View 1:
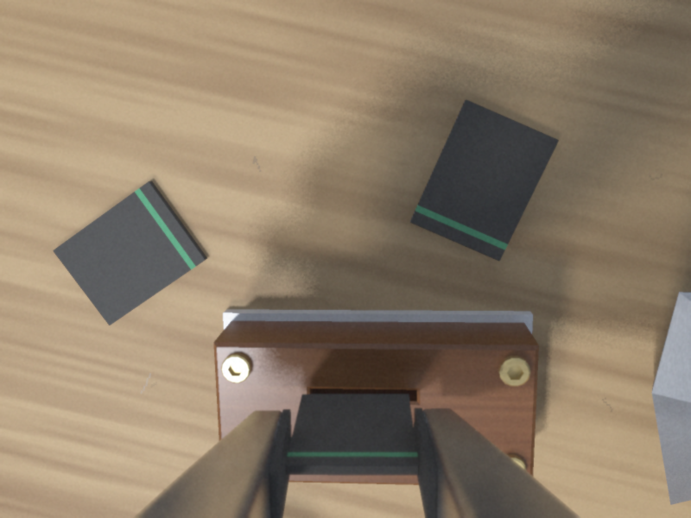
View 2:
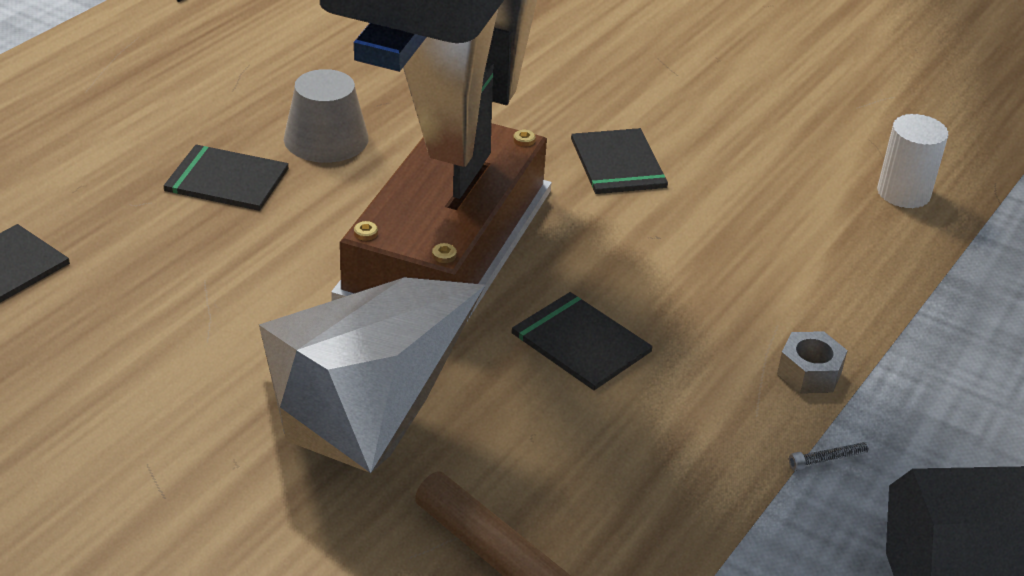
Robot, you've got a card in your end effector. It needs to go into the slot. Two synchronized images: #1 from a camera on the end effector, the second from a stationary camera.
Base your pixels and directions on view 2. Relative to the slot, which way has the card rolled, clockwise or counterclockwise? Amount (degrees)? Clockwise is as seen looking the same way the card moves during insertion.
0°

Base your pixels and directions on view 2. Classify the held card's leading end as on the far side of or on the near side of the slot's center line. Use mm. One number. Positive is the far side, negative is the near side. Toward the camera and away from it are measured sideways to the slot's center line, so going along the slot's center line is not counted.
+1

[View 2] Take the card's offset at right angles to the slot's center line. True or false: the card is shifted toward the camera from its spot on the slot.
False

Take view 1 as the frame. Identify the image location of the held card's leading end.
(355, 397)

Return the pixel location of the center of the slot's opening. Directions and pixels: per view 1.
(363, 395)

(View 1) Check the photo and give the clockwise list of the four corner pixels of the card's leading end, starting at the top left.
(302, 393), (408, 393), (408, 402), (302, 402)

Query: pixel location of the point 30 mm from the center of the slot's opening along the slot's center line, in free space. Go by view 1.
(355, 459)

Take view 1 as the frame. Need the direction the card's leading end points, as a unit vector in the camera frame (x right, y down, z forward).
[0.03, -0.21, 0.98]

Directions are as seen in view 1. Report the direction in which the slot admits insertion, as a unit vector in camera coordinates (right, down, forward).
[0.07, -0.20, 0.98]

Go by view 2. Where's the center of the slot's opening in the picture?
(468, 184)

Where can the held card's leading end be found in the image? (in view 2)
(472, 175)

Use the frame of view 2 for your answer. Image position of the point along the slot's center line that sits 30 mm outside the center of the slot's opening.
(471, 97)

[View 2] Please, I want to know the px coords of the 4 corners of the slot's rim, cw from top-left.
(479, 161), (488, 164), (456, 208), (447, 206)

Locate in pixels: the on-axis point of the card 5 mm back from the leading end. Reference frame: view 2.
(472, 161)

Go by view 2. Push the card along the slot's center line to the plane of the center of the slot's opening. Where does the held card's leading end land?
(471, 182)

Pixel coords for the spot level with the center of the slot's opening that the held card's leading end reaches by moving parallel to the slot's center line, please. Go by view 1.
(355, 393)

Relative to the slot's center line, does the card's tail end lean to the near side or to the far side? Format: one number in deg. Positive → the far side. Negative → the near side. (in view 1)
0
